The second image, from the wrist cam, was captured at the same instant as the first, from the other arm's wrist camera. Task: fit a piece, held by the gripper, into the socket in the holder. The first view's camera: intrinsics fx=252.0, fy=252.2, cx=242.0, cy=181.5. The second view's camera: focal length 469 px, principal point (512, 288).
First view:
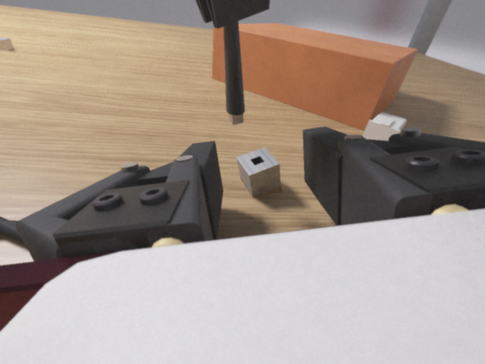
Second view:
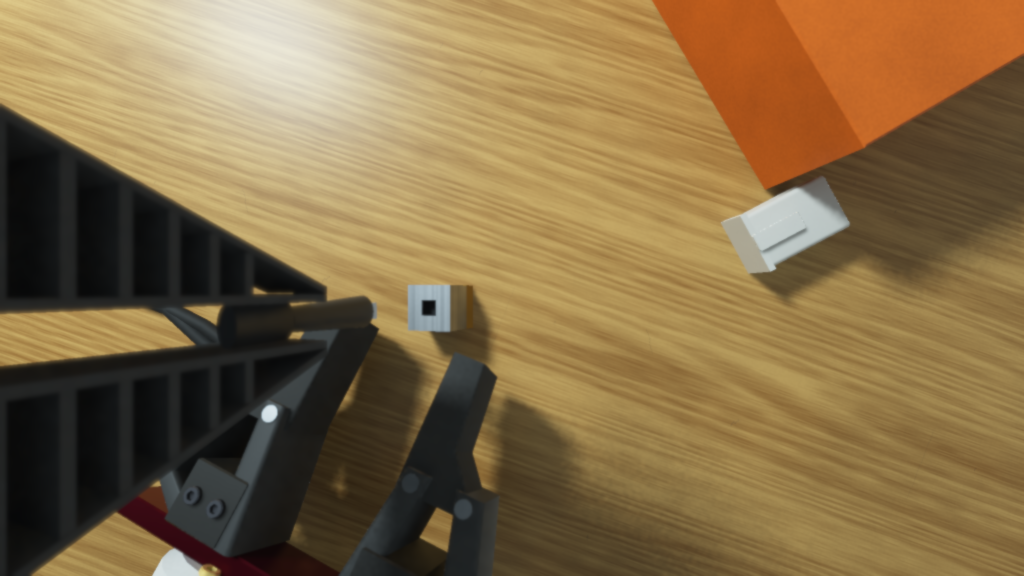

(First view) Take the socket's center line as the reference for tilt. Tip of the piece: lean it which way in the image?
Right
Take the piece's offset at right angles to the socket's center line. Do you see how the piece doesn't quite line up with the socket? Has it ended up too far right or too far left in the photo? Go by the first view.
It's ended up too far left.
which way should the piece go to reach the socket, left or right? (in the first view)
right
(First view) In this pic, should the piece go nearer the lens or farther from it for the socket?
Farther
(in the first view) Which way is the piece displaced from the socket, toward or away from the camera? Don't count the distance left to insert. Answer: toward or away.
toward
